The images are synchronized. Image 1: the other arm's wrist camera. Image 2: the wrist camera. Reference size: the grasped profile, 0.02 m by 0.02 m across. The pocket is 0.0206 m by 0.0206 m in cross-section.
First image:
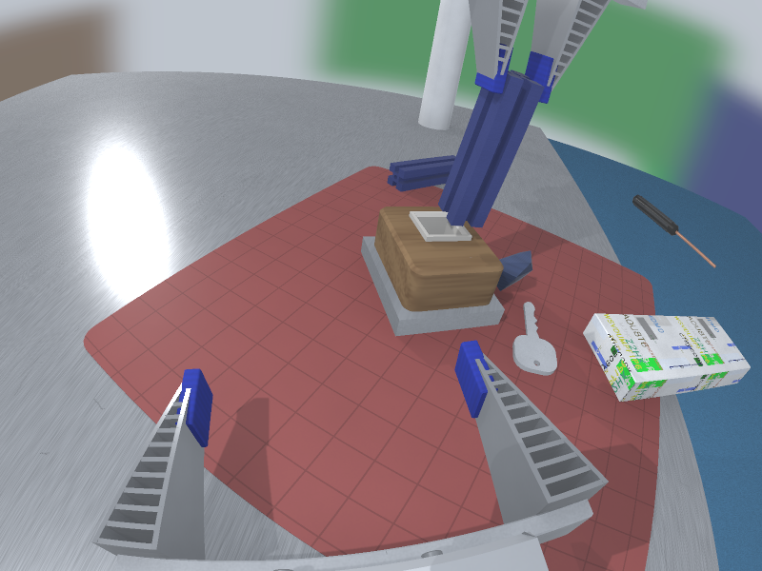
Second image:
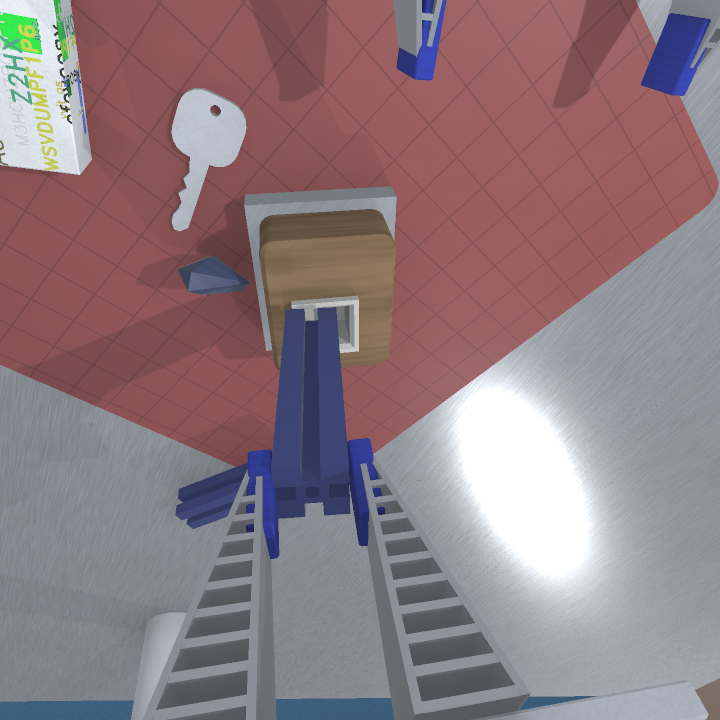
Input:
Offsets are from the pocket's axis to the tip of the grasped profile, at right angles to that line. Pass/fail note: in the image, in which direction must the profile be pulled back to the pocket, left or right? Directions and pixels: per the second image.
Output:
Right
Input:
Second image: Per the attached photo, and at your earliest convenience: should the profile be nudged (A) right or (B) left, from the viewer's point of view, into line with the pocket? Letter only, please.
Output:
A
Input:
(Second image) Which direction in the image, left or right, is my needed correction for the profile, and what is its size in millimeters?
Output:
Right, 5.9 mm
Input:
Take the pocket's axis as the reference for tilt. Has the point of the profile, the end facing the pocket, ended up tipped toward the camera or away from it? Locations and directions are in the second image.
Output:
Away from it
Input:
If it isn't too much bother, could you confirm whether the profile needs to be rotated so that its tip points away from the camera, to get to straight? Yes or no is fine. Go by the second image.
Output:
No
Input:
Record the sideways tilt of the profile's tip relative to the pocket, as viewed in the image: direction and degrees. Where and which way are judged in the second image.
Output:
Right, 4°
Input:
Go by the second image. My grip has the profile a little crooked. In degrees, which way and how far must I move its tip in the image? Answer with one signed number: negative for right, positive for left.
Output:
4°
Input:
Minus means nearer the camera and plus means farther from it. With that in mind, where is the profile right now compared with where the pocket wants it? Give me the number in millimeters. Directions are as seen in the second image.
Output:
-8.2 mm
